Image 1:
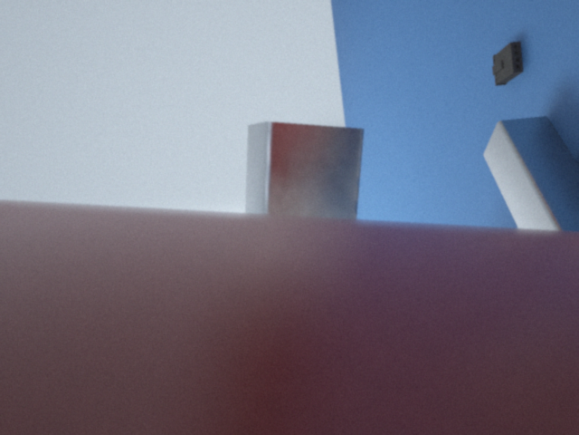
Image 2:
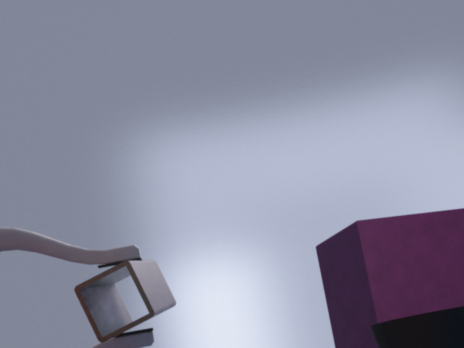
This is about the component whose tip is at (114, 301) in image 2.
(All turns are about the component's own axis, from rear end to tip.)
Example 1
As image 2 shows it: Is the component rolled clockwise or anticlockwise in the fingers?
anticlockwise
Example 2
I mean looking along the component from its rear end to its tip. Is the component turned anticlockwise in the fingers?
no
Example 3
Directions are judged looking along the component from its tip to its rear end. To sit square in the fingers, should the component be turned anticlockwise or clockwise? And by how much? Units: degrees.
17° clockwise
